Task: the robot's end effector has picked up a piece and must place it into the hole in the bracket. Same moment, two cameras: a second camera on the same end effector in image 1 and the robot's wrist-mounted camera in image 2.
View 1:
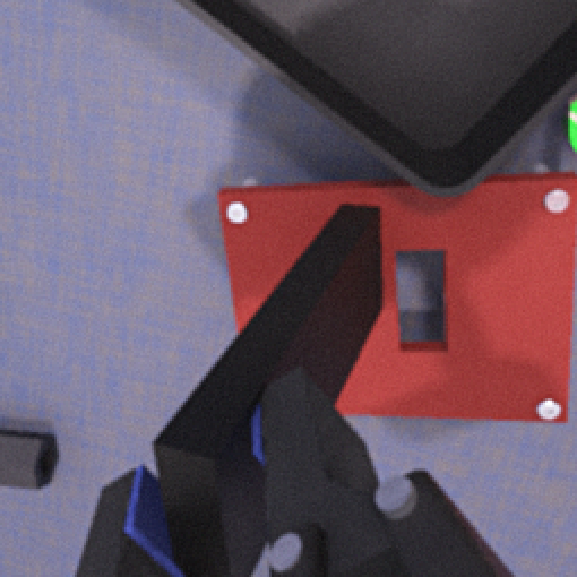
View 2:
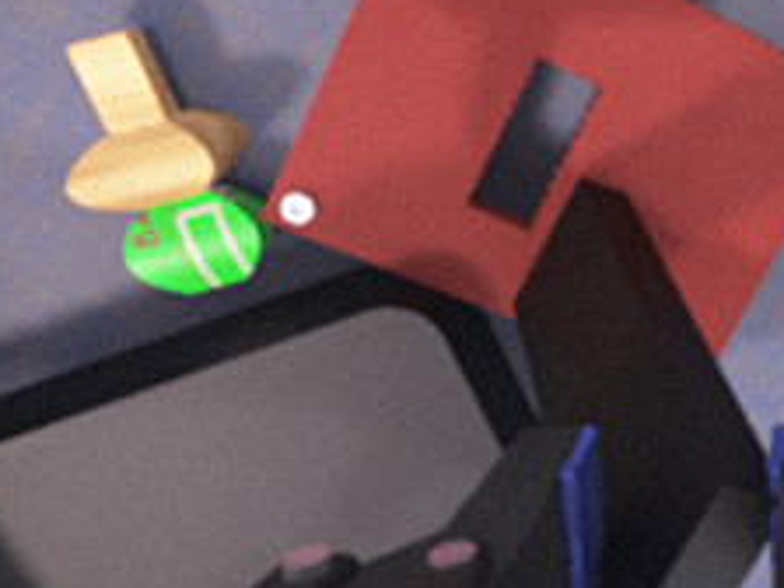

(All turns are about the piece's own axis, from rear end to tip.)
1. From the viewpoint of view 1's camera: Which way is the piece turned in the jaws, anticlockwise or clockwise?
clockwise
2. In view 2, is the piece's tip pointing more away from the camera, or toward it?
away
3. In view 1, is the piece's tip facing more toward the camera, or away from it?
away
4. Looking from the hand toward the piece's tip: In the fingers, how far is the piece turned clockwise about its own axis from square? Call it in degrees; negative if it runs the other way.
34
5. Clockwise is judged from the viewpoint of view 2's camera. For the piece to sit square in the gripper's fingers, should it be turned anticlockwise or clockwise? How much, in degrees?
anticlockwise, 34 deg
